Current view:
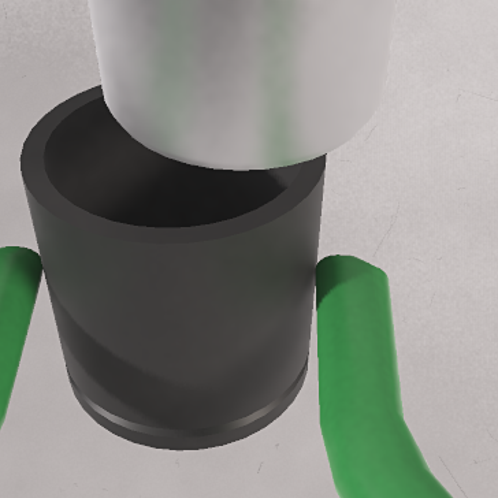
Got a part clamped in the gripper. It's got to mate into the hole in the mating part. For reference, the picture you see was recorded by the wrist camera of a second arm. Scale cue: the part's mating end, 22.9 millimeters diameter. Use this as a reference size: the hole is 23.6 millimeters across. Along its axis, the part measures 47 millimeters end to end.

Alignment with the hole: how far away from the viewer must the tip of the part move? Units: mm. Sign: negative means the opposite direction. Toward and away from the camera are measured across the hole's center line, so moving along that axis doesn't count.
3
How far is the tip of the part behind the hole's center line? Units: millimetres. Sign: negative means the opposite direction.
-3
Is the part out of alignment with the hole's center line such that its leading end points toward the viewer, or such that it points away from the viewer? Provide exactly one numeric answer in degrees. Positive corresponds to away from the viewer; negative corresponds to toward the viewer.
3
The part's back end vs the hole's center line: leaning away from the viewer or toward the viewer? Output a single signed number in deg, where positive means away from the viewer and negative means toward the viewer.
-3
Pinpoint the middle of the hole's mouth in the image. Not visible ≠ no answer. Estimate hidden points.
[175, 146]
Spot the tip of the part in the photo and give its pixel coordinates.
[244, 88]
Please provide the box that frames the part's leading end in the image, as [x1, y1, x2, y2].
[111, 22, 376, 169]
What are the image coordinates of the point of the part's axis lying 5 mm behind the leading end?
[243, 31]
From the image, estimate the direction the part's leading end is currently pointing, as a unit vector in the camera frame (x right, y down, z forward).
[0.00, 0.66, 0.75]
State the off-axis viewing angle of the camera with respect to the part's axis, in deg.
58
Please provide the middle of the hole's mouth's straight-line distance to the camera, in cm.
7.6 cm
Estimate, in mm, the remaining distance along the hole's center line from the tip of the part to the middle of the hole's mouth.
7 mm
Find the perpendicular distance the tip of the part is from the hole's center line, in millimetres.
7
